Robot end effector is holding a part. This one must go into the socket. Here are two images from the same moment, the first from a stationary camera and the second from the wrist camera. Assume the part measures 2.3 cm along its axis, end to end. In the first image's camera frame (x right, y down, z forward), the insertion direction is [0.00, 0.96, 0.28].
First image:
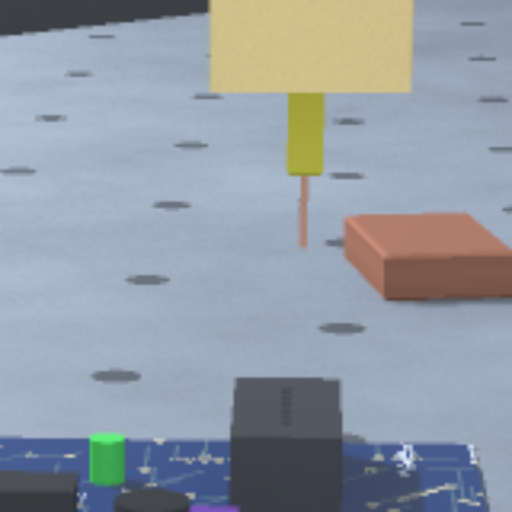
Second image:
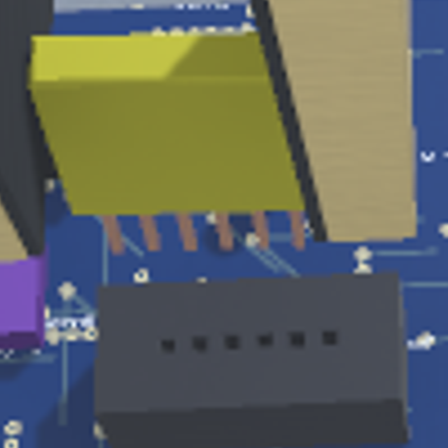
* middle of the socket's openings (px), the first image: [287, 406]
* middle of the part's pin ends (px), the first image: [303, 237]
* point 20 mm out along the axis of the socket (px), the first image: [289, 214]
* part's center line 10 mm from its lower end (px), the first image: [305, 137]
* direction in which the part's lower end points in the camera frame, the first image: [-0.01, 0.97, 0.24]
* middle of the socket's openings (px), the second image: [247, 341]
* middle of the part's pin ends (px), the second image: [209, 245]
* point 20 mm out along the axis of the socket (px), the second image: [206, 211]
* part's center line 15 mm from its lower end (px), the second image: [182, 129]
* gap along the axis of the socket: 17.7 mm
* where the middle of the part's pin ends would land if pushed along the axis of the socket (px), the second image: [245, 357]
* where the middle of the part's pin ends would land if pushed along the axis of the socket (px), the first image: [300, 407]

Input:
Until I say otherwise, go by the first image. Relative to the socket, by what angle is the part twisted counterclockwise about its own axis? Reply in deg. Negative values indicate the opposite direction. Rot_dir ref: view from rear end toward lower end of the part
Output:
0

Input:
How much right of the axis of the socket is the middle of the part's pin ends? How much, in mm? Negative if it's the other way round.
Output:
+1.4

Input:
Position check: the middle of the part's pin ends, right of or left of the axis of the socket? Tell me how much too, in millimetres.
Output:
1.4 mm right

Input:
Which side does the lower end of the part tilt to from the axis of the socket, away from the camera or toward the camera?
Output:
toward

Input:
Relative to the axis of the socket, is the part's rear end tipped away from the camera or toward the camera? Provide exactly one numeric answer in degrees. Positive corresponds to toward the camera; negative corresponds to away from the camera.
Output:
-3

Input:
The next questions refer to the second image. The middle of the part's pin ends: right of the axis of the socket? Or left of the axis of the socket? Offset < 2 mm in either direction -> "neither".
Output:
neither
